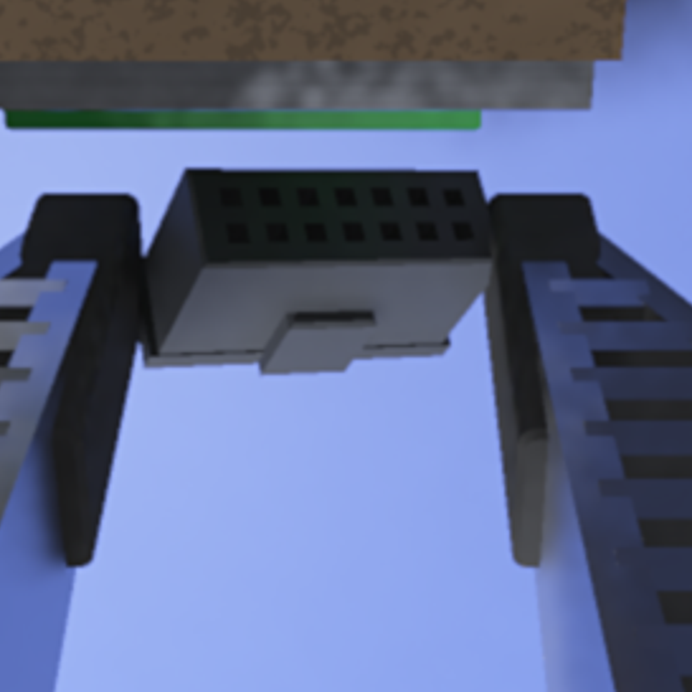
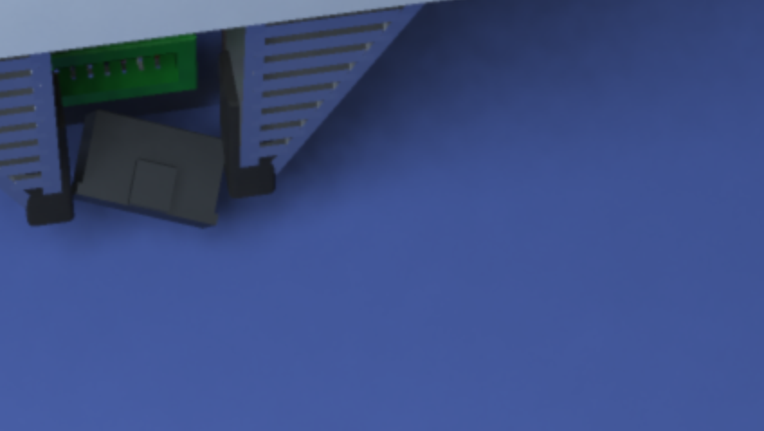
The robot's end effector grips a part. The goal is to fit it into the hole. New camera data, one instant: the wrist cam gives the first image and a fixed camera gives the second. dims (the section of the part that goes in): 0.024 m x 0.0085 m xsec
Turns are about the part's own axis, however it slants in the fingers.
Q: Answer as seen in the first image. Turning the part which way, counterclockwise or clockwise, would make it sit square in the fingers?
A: clockwise
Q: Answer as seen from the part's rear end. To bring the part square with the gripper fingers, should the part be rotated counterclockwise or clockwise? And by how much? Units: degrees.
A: counterclockwise, 13°
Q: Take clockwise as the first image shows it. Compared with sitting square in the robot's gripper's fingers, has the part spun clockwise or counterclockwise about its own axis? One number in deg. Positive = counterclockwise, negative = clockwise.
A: 13
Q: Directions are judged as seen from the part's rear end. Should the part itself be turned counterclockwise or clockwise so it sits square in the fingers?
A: counterclockwise
